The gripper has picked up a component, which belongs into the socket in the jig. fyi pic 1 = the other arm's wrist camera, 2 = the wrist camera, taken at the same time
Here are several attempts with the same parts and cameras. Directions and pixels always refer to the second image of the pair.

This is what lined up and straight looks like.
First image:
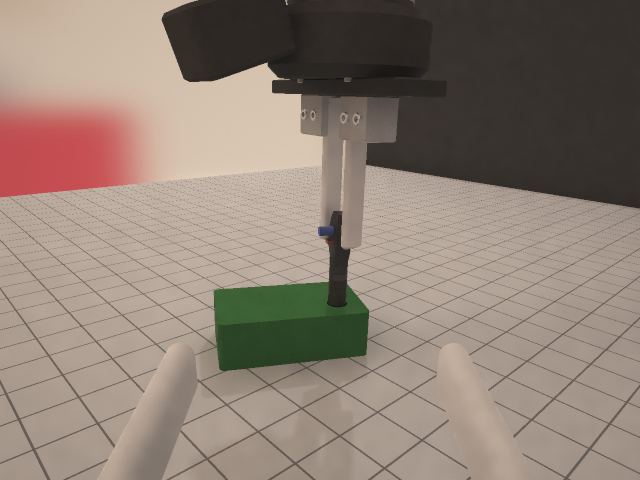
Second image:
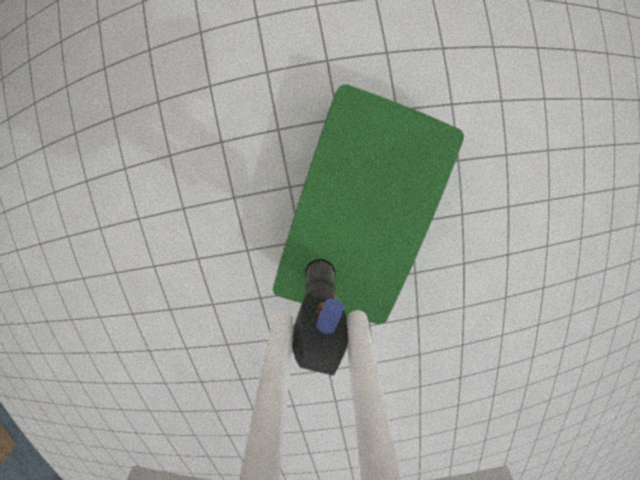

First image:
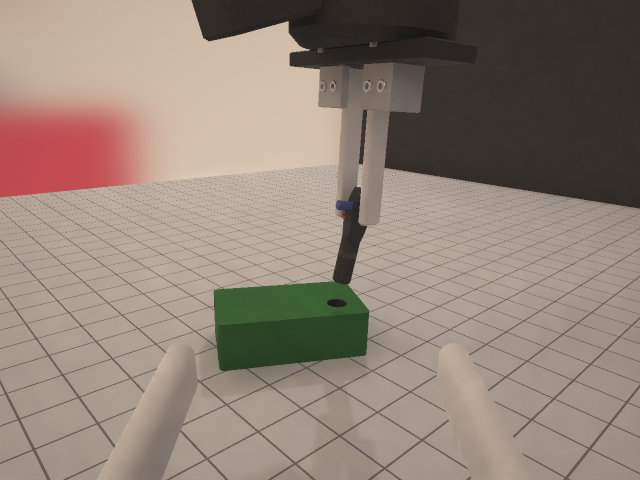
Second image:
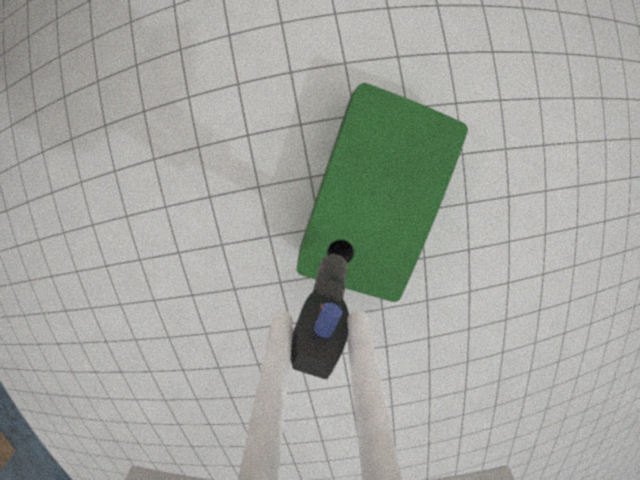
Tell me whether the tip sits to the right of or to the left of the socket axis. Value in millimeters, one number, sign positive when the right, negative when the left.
-3
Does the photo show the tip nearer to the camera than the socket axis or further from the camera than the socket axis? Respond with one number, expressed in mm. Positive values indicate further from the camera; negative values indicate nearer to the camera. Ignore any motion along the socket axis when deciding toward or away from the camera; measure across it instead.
0
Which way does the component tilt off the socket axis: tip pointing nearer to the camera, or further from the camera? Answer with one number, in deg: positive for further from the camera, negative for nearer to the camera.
-6
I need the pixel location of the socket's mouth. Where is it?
[340, 252]
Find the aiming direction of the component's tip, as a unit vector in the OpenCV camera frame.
[0.13, -0.41, 0.90]

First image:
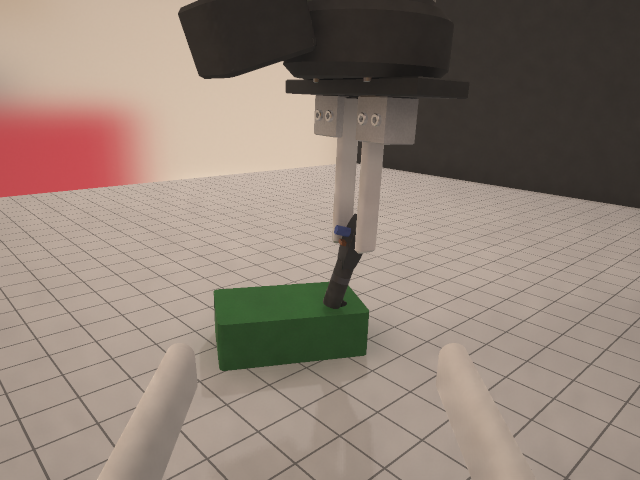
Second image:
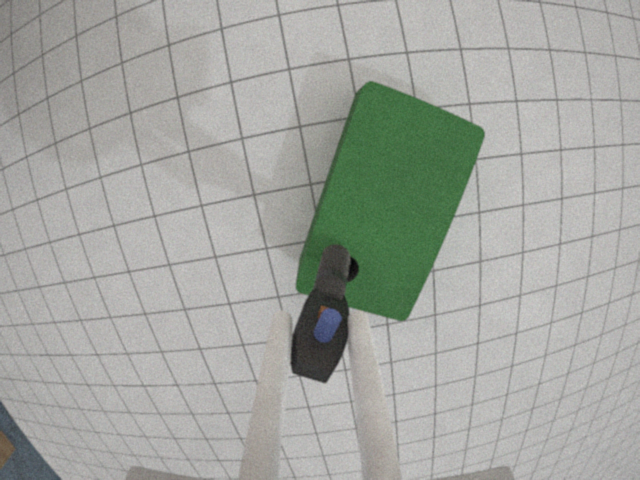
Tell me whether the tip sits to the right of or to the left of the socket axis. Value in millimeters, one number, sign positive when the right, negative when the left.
-2
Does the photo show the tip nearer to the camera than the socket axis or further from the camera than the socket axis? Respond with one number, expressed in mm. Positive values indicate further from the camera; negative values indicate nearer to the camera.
-5
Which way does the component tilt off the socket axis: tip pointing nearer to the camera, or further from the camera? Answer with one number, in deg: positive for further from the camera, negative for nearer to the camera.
-12
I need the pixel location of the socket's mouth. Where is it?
[343, 269]
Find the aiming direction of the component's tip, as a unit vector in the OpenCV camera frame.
[0.15, -0.52, 0.84]
